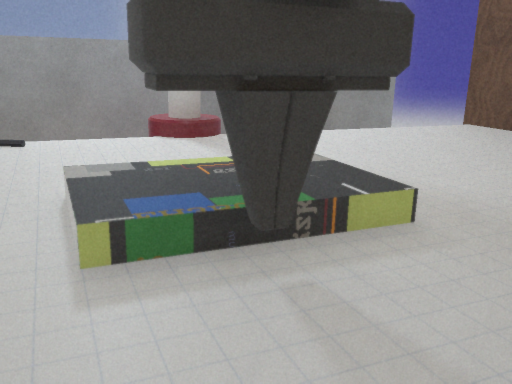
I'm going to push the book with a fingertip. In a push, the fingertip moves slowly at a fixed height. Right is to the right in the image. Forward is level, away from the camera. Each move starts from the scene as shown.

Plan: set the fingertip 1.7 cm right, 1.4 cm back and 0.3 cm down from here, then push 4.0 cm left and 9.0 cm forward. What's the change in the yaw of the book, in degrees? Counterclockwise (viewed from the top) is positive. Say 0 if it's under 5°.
0

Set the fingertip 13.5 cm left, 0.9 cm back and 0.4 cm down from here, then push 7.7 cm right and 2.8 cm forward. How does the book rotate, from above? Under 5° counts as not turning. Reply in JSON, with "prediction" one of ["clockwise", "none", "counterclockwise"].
{"prediction": "counterclockwise"}

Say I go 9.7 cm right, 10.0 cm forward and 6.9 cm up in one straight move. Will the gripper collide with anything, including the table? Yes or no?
No

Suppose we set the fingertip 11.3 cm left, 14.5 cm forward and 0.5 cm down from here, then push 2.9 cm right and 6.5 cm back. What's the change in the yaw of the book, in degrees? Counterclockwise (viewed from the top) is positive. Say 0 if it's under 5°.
15

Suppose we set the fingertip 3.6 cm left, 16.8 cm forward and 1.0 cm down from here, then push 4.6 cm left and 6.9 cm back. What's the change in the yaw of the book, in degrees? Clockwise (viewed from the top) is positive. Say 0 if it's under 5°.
-14

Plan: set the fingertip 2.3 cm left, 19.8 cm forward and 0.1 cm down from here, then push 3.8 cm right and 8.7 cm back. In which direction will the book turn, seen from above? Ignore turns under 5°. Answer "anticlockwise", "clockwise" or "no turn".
clockwise

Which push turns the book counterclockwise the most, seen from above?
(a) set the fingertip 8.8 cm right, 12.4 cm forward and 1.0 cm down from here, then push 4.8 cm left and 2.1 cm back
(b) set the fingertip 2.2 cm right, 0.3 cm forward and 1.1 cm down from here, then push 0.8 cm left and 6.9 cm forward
(b)

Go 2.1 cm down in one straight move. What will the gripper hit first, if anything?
The table

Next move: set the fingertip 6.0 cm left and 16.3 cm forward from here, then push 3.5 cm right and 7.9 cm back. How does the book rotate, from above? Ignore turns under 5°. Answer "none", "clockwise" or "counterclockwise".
none

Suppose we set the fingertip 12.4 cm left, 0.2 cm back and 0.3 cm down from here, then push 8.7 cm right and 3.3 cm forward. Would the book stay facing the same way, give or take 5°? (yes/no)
no
